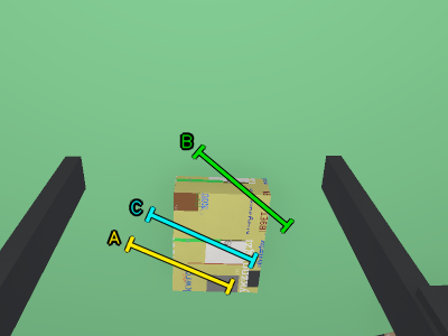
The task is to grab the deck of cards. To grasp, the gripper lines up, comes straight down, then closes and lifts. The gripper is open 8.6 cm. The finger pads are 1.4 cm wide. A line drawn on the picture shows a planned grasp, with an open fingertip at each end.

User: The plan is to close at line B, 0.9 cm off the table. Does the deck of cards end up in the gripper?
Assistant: No.
